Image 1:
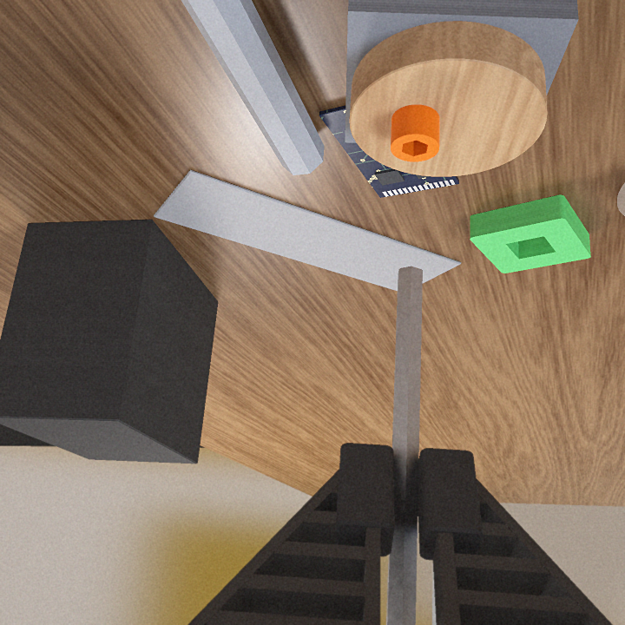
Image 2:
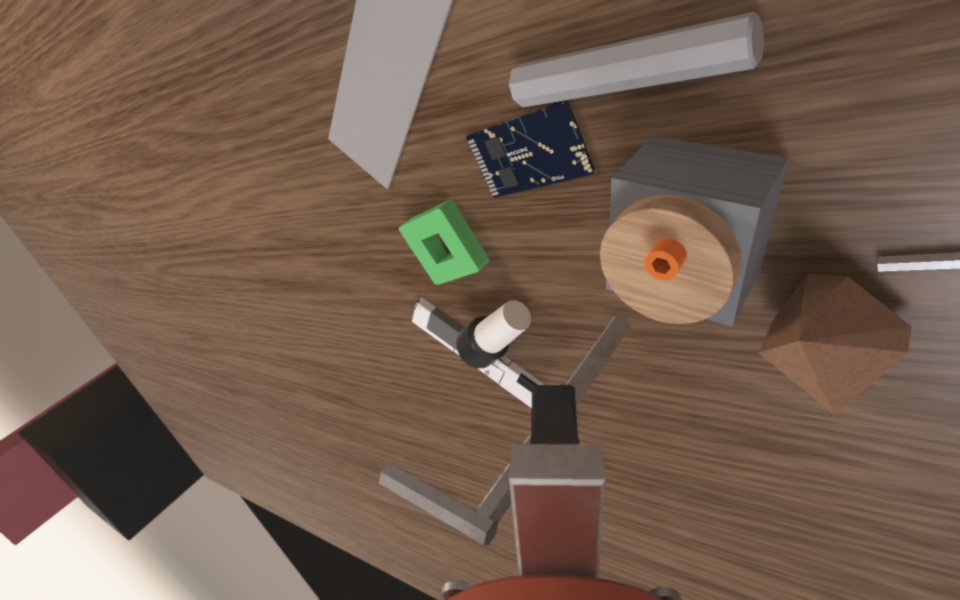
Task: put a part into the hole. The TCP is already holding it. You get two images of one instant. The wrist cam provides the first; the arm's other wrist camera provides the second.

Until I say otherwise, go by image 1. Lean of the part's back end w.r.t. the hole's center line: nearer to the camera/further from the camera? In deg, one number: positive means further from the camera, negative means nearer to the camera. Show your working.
Tip at (410, 271)
50 mm back along its center line: (403, 519)
If it were straight, that would be at (403, 519)
The difference has a component of 0.0 px nearer to the camera
At about 0.59 px/mm, that's 0.0 / 0.59 = 0.0 mm
Its back end leans asin(0.0 / 50) = 0° that way
=> 0
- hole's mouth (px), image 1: (414, 148)
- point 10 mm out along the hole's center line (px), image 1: (413, 187)
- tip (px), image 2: (622, 321)
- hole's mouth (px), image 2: (661, 265)
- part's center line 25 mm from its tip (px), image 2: (581, 380)
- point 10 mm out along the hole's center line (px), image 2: (648, 283)
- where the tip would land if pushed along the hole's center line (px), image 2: (661, 265)
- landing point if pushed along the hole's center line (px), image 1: (413, 148)
